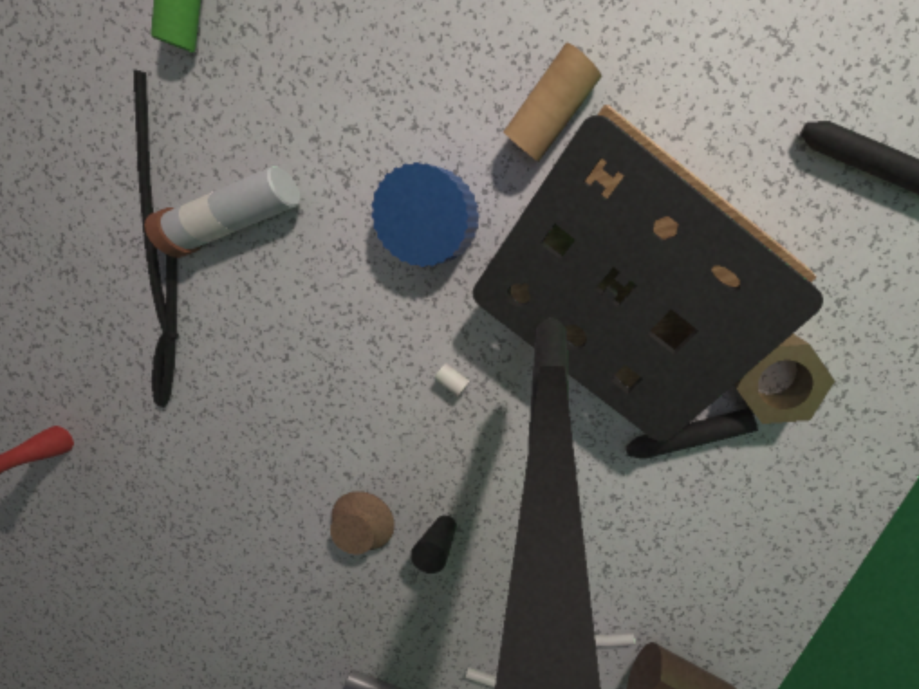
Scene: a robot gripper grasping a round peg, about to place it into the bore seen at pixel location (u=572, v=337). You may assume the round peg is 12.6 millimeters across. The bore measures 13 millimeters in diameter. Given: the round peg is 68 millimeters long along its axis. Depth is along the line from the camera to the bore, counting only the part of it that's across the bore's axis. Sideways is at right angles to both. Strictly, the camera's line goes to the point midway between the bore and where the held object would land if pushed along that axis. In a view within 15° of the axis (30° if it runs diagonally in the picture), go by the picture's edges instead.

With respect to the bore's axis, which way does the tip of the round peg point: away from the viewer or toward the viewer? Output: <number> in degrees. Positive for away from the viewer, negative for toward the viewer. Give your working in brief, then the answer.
Tip at (551, 323)
20 mm back along its center line: (550, 351)
If it were straight, that would be at (538, 342)
The difference has a component of 2.8 px away from the viewer
At about 2.31 px/mm, that's 2.8 / 2.31 = 1.2 mm
Its tail end leans asin(1.2 / 20) = 3° that way, so its tip points toward the viewer
Answer: -3

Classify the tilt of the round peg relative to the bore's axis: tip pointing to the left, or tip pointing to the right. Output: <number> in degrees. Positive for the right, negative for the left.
-17

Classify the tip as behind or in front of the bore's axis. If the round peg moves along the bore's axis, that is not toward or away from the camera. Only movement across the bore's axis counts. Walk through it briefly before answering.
Tip at (551, 323), bore at (572, 337)
Gap along the axis ≈ 18.7 mm
Pushed straight in, it lands at (561, 307)
Its miss has a component of 20.4 px toward the viewer
Scale that way ≈ 1.99 px/mm
Offset = 20.4 / 1.99 = 10.3 mm
Answer: in front
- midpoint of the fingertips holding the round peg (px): (552, 387)
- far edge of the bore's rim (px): (566, 348)
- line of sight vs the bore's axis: 27°
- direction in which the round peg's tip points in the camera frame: [0.01, -0.57, 0.82]
